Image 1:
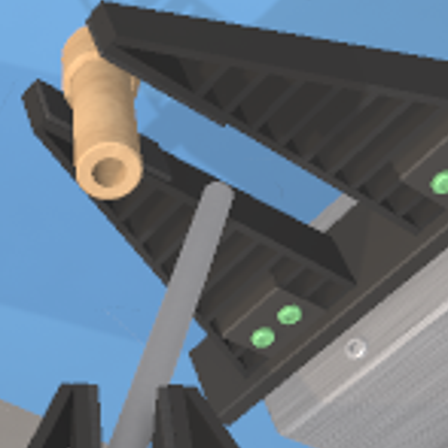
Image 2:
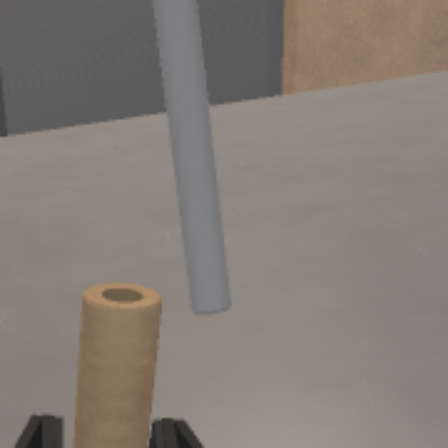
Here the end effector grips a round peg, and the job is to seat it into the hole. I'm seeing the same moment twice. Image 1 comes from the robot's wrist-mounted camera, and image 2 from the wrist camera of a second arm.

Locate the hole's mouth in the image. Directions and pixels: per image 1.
x=109, y=172
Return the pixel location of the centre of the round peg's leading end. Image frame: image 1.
x=219, y=193
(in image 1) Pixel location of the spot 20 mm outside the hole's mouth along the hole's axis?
x=115, y=245
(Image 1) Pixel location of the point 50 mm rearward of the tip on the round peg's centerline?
x=144, y=400
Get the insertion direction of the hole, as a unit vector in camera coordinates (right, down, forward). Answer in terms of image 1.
[0.02, -0.66, 0.75]
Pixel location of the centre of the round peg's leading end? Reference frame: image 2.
x=211, y=311
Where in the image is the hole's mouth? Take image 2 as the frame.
x=122, y=295
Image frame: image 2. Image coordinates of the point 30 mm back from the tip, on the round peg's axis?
x=180, y=44
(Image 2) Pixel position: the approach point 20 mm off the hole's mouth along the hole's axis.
x=134, y=141
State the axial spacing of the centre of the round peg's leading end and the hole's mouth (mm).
3.5 mm
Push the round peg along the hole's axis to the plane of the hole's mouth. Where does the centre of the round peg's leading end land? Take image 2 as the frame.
x=208, y=339
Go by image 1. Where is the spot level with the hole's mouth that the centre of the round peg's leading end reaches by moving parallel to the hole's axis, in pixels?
x=216, y=181
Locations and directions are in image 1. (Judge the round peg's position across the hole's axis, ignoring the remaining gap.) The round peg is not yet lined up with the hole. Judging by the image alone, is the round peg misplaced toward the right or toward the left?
Toward the right
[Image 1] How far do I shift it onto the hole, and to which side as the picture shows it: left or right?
16.4 mm to the left
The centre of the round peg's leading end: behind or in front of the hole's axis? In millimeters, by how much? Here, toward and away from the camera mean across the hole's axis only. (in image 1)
behind, 5.1 mm
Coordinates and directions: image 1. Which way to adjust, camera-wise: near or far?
Near.
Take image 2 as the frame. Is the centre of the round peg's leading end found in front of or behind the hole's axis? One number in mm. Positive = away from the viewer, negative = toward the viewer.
-13.0
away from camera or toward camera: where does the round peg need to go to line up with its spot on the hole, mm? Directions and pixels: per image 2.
away from camera, 13.0 mm
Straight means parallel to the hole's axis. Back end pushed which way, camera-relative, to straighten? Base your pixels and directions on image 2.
Toward the camera.
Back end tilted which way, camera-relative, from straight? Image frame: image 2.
Away from the camera.
